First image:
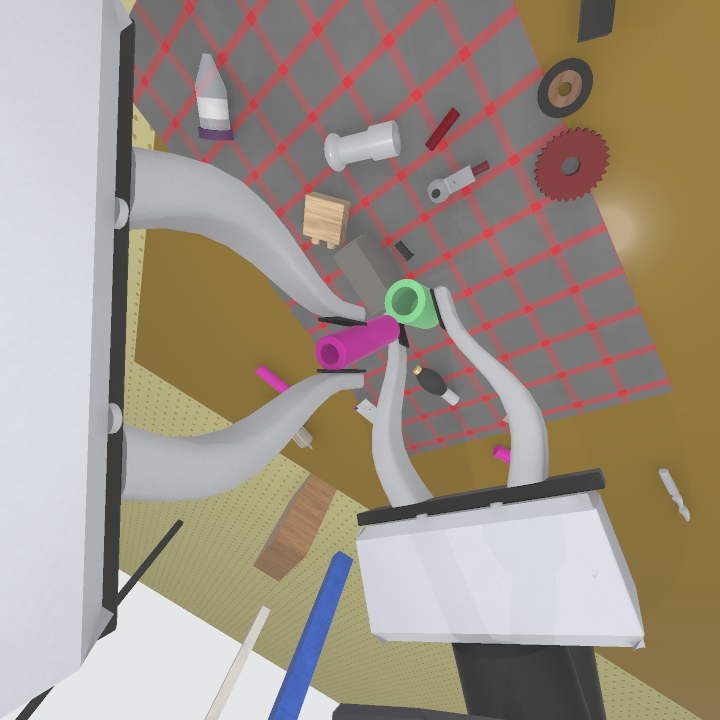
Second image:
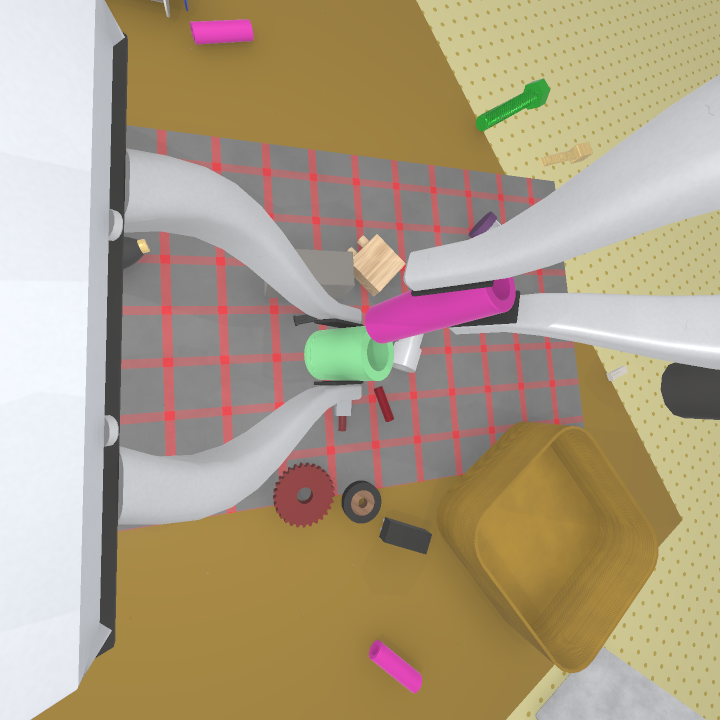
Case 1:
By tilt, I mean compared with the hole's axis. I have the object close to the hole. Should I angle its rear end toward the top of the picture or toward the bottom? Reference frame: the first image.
Top
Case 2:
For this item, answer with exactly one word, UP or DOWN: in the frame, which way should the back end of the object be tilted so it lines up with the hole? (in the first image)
UP
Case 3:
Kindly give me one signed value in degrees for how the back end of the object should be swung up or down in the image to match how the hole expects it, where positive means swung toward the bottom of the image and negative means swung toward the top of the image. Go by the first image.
-16°
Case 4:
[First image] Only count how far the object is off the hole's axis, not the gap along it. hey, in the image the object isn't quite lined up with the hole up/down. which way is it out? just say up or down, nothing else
down
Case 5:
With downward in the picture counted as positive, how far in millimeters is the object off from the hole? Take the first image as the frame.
+16.3 mm
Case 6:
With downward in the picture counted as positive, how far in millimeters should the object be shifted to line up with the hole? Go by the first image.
-16.3 mm
